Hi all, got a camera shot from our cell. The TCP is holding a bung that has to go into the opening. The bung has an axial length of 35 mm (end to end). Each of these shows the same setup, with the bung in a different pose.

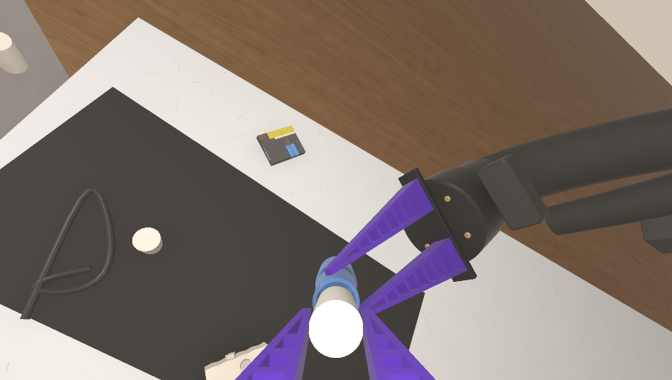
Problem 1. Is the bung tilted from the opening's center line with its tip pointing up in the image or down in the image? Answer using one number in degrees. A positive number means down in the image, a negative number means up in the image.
0

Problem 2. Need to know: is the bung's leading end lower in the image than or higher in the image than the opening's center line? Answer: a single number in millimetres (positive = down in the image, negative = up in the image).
0.0

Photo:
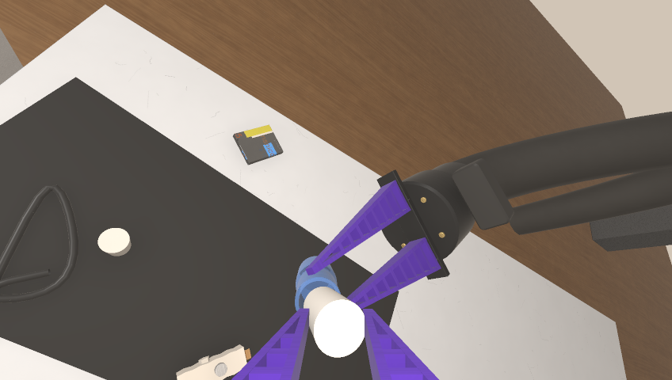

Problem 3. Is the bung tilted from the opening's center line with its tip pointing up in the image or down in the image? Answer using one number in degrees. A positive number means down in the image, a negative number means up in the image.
0

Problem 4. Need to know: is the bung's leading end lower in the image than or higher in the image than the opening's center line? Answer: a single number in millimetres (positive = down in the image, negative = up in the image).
0.1

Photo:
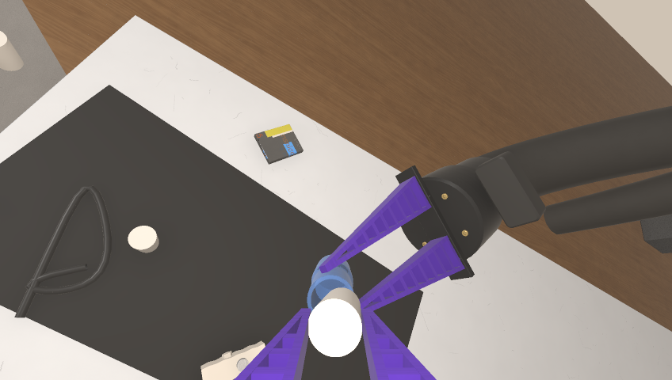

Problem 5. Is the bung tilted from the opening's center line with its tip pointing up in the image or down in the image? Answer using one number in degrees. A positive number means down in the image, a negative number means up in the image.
2

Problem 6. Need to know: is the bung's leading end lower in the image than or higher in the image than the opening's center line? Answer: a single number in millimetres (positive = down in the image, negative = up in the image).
2.6

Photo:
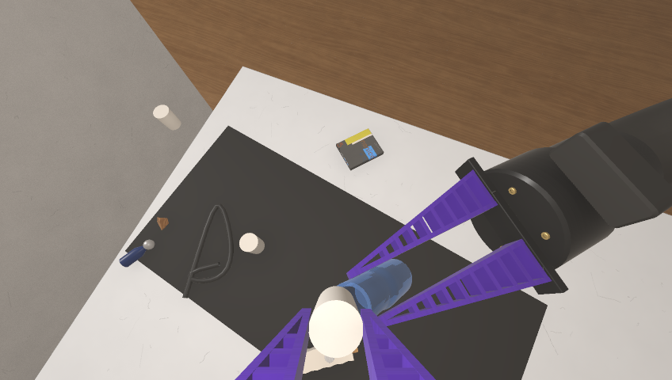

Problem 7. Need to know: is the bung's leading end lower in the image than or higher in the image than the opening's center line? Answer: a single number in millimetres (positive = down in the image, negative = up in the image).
-3.2

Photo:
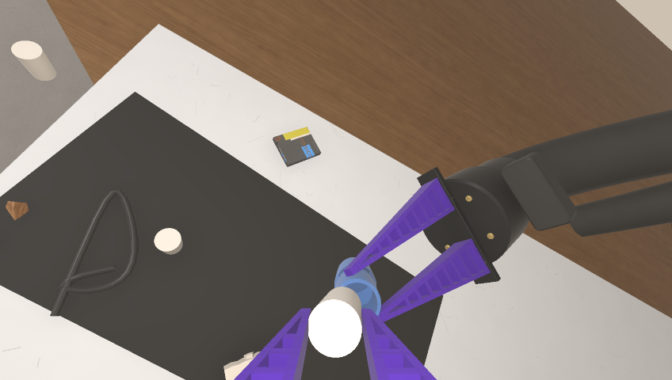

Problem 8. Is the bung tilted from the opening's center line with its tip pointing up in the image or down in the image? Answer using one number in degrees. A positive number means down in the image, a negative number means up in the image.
0

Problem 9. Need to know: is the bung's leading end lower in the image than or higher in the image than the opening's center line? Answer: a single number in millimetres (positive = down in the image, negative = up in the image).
0.3

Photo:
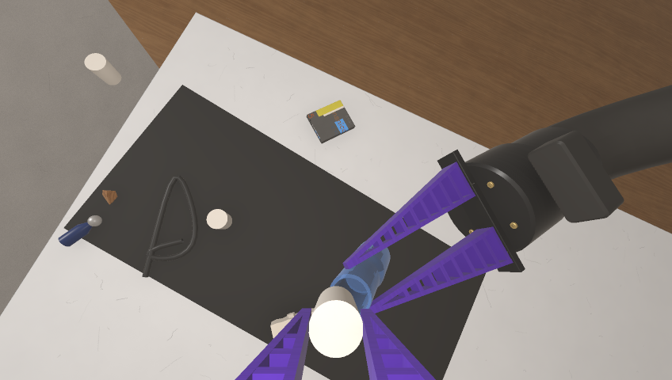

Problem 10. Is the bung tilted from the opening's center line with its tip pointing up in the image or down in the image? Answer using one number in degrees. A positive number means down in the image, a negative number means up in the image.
9

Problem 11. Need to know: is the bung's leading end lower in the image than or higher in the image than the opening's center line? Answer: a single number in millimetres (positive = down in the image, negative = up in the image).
-2.5
